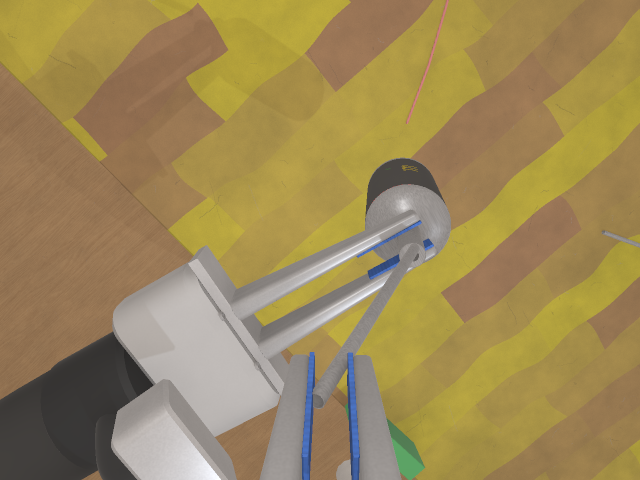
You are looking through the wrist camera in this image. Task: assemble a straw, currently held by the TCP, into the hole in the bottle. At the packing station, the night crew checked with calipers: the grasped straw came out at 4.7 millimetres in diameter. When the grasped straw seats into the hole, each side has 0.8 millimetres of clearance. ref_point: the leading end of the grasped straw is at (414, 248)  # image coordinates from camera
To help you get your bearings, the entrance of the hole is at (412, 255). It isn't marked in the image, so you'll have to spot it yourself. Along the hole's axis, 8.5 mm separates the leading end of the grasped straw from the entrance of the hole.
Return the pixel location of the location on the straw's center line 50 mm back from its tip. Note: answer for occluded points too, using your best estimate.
(384, 294)

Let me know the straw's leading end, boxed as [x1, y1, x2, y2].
[409, 243, 419, 253]

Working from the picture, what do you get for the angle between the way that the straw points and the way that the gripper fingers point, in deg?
22°

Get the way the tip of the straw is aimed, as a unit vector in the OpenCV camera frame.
[0.38, -0.33, 0.86]

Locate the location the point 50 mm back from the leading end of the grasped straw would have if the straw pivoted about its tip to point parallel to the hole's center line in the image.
(424, 299)

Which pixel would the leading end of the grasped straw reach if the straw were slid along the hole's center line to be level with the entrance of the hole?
(413, 241)

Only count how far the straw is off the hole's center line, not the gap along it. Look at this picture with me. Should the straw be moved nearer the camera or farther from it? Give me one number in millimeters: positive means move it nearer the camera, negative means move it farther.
-7.2 mm

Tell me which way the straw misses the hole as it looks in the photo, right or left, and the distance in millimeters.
Right, 1.6 millimeters

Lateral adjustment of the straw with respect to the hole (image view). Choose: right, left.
Left

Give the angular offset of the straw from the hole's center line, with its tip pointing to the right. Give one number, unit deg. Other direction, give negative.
16

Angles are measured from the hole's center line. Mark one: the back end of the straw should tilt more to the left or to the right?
right

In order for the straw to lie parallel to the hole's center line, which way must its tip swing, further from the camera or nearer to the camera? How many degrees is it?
Nearer, 4°

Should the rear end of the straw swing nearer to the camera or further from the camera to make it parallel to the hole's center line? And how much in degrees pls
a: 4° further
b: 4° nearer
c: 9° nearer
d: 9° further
a

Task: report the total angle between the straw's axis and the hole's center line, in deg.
17°
